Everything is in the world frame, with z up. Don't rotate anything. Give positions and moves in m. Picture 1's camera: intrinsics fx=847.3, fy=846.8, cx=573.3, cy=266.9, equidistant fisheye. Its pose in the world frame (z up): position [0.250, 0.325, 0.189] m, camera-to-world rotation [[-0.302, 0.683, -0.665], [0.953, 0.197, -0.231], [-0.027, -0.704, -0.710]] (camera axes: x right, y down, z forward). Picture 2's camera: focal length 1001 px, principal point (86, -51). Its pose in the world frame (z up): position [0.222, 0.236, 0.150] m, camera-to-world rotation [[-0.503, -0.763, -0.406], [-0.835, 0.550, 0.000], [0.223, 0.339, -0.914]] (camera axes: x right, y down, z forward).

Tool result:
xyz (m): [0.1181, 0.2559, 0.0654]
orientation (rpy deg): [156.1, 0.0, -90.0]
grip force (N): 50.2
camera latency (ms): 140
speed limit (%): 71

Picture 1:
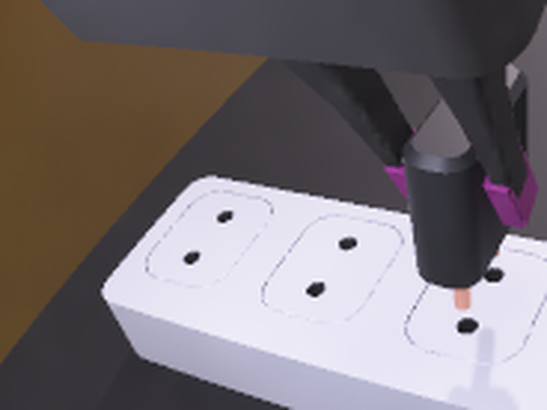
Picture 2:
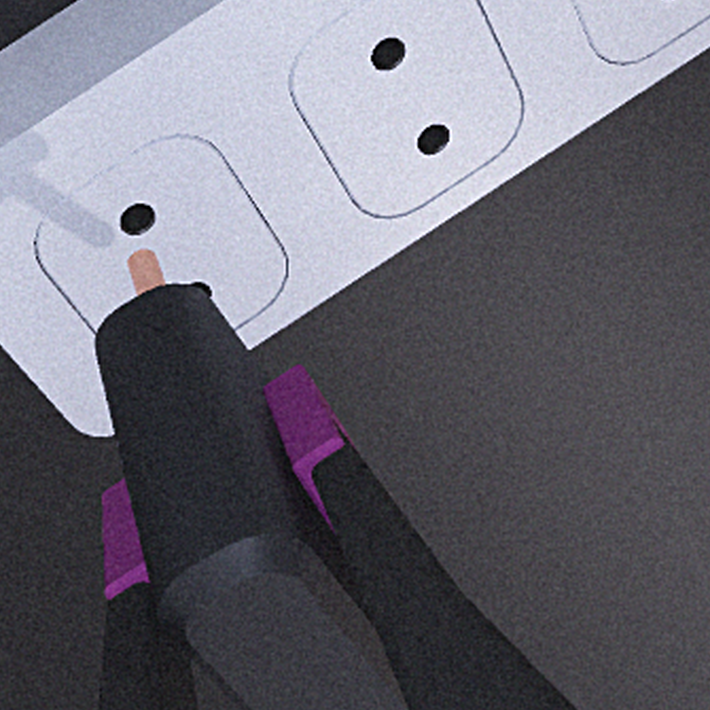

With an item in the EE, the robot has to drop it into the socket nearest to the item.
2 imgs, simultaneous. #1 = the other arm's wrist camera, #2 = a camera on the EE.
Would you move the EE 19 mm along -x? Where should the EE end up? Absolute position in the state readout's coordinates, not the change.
[0.0991, 0.2559, 0.0654]

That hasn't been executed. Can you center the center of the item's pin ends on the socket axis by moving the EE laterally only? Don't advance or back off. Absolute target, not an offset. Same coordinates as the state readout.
[0.1155, 0.2545, 0.0654]
